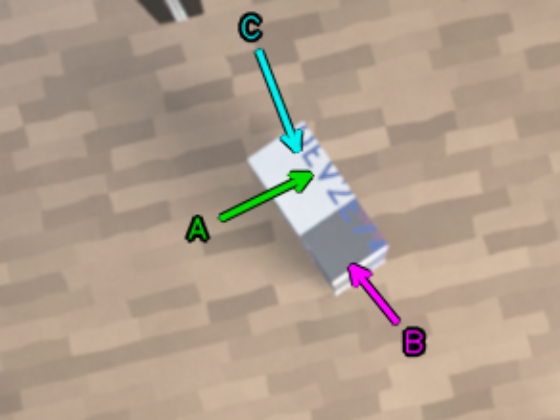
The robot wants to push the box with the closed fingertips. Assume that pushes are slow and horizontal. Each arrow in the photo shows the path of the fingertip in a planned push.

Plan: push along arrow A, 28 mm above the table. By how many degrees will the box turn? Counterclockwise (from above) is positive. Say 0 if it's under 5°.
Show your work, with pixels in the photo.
The push goes from [222, 217] to [308, 175].
In the photo, it goes mostly right.
The center of mass is at [320, 214].
The push's line passes above the center of mass.
Pushing right, above the center of mass, turns it clockwise.
Answer: -43
